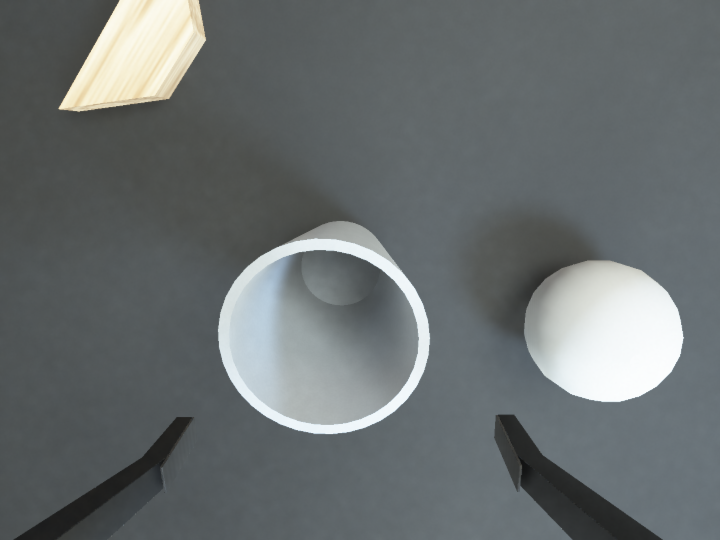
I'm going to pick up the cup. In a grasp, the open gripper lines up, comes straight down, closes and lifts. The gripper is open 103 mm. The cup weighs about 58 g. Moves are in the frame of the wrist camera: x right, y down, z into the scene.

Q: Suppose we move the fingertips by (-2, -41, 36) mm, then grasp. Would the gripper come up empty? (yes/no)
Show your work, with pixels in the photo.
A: Open fingertips: (222, 302) and (465, 298)
Their height above the table: 49 mm
Way in: clear.
The fingers overlap it by 46 mm from their tips.
Width at the pads: 63 mm
Once gripped, the pads press on it about 5° from head-on.
Weight: about 58 g
Center of mass: (334, 293), 2 mm horizontally from the middle of where it's gripped
The pads can hold that.
Answer: no

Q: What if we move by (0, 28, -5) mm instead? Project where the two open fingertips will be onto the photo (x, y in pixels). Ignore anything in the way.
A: (190, 516) and (499, 515)

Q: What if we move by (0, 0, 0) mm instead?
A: (194, 428) and (493, 426)

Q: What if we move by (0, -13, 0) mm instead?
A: (196, 392) and (494, 389)
